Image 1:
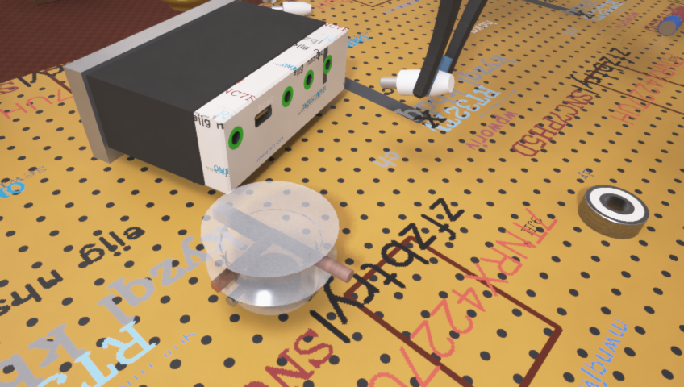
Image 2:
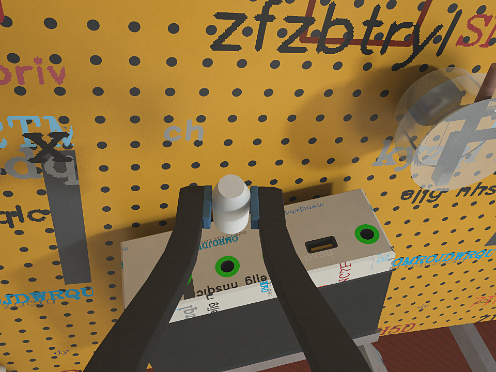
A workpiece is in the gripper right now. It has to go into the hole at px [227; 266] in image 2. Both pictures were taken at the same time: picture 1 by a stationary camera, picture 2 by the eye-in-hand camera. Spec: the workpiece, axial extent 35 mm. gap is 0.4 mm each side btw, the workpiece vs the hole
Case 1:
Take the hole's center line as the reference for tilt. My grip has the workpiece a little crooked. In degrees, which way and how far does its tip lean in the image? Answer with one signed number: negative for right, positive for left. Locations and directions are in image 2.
4°
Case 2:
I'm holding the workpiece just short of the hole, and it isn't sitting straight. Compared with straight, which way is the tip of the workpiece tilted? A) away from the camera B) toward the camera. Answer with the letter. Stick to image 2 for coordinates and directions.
A
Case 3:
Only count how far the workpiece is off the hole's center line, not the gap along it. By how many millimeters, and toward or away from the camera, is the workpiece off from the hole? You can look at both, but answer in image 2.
12.0 mm toward the camera.
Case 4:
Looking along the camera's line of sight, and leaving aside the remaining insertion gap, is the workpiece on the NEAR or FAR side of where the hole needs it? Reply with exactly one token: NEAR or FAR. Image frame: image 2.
NEAR
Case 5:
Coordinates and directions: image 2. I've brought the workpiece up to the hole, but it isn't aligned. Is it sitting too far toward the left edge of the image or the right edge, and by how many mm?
The right edge, 4.2 mm
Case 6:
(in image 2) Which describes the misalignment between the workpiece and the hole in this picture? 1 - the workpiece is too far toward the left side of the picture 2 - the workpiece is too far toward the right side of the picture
2
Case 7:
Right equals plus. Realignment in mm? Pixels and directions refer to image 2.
-4.2 mm
